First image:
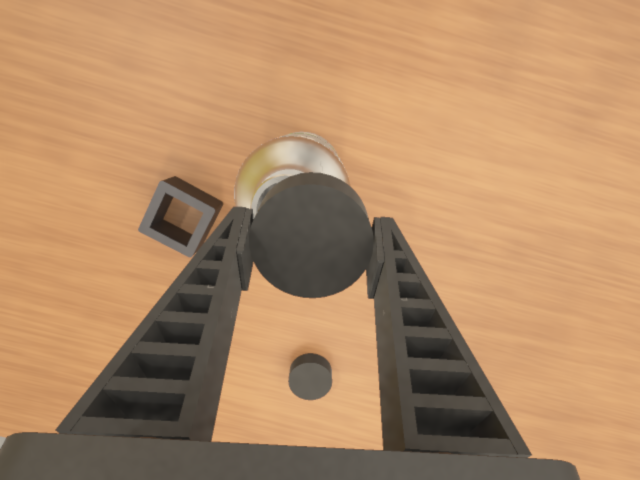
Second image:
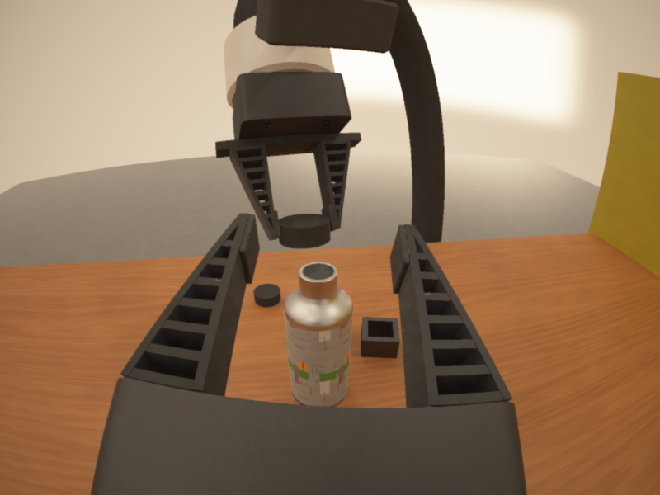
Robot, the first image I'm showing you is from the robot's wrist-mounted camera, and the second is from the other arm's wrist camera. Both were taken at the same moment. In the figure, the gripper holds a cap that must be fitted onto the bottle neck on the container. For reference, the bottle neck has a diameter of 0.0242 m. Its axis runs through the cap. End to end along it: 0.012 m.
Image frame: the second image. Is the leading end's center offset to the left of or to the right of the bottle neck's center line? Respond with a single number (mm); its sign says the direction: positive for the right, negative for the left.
-8

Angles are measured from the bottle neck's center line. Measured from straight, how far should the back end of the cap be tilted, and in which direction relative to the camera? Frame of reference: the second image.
6°, toward the camera

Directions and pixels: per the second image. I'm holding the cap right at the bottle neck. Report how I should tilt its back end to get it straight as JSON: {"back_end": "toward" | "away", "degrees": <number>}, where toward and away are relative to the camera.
{"back_end": "toward", "degrees": 6}

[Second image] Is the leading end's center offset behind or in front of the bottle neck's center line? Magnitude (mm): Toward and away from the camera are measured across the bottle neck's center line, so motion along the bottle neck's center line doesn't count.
4 mm in front

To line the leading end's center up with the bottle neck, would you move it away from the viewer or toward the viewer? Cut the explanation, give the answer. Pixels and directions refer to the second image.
Away

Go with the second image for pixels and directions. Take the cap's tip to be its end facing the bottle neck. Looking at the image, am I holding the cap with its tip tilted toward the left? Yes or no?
No
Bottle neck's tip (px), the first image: (287, 211)
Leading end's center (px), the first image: (312, 227)
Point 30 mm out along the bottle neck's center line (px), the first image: (277, 237)
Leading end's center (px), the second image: (304, 239)
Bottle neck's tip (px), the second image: (318, 271)
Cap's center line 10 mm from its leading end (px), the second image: (303, 223)
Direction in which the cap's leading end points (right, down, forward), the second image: [0.03, 0.94, 0.35]
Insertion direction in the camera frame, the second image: [-0.02, 0.89, 0.45]
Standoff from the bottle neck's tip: 23 mm
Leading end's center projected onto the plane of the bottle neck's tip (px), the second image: (305, 274)
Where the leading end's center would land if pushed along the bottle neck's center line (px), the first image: (314, 208)
